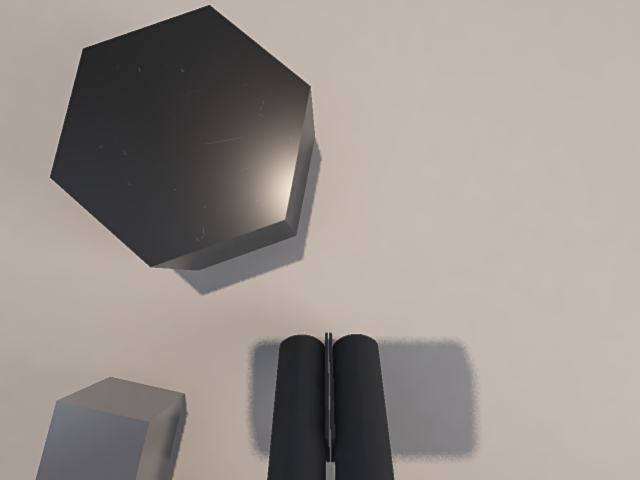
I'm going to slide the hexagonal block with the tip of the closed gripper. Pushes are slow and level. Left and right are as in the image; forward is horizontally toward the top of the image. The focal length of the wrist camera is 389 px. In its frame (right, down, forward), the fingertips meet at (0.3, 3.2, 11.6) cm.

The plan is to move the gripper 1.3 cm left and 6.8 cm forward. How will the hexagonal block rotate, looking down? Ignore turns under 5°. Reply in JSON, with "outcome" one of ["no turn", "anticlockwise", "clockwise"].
{"outcome": "anticlockwise"}

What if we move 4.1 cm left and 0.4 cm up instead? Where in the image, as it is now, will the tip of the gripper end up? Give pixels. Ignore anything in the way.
(186, 349)

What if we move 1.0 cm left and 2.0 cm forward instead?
(294, 278)

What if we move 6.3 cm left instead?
(121, 346)
